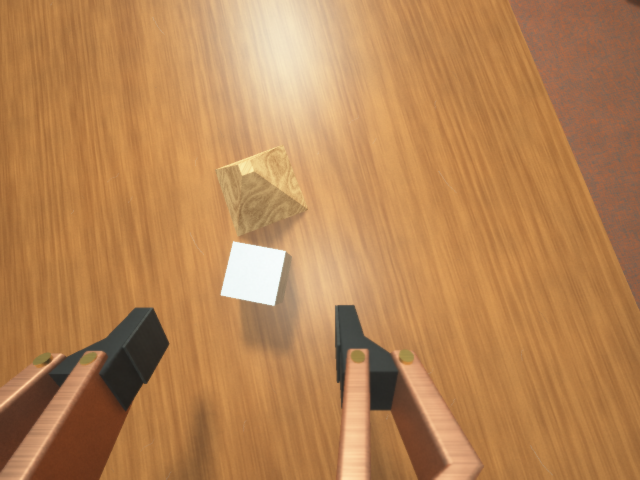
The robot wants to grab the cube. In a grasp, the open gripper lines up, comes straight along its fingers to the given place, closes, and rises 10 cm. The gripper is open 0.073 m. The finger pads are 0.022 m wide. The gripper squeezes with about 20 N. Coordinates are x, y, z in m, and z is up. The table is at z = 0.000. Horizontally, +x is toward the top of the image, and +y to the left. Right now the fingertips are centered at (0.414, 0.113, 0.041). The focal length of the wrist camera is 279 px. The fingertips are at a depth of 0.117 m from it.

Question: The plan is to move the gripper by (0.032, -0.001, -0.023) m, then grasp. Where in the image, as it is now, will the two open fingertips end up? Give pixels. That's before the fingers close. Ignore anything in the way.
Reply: (195, 256) and (335, 254)

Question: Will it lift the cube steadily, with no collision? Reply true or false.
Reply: true

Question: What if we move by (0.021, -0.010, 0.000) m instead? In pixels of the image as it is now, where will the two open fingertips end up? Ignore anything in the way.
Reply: (188, 277) and (357, 274)

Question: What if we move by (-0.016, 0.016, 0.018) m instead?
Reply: (82, 380) and (289, 379)

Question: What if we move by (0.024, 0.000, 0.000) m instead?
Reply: (167, 269) and (334, 266)
